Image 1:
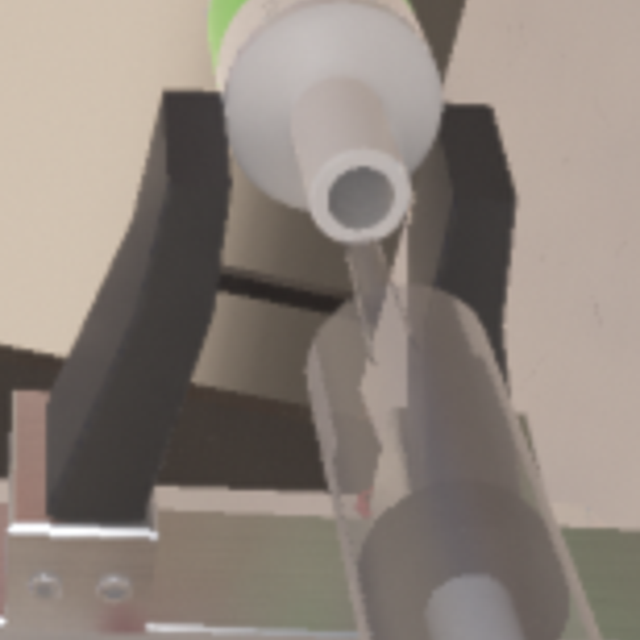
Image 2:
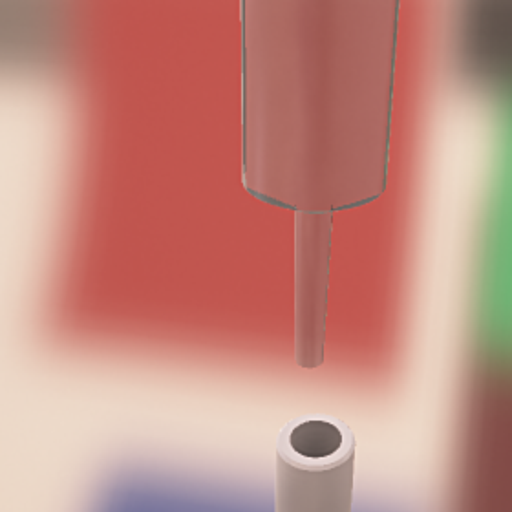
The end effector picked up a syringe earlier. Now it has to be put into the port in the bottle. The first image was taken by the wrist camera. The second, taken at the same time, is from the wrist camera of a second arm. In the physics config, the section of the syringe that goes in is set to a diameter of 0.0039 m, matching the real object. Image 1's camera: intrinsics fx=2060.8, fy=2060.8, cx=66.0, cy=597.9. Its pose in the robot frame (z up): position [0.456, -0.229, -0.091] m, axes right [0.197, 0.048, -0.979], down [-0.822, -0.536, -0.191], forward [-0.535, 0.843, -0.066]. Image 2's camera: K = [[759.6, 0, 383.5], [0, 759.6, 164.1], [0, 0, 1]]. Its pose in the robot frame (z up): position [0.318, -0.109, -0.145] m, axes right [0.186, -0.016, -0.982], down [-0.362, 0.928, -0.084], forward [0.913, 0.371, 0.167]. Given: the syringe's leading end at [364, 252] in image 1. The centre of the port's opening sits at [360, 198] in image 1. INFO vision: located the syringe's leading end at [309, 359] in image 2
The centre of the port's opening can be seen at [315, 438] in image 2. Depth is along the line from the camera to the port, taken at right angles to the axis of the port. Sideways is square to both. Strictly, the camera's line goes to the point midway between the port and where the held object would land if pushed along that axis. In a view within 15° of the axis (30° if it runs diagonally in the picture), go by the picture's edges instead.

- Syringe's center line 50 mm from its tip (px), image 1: [450, 548]
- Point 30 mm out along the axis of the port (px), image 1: [404, 338]
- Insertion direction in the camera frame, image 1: [0.00, -0.55, 0.84]
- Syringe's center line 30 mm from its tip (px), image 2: [317, 111]
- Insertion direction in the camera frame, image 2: [-0.06, 0.92, 0.38]
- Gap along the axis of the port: 11.8 mm
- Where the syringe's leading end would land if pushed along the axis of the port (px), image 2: [306, 440]
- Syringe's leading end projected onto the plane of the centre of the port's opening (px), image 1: [349, 202]
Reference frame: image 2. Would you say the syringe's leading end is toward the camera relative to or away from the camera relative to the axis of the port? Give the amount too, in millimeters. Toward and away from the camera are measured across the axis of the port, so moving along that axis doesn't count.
Toward, 0.3 mm
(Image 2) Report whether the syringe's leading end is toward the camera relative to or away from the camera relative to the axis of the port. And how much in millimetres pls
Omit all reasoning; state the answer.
Toward, 0.3 mm
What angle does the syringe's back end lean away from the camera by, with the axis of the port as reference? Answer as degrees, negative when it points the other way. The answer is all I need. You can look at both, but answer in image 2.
0
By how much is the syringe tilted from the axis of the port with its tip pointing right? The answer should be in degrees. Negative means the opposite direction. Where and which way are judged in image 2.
0
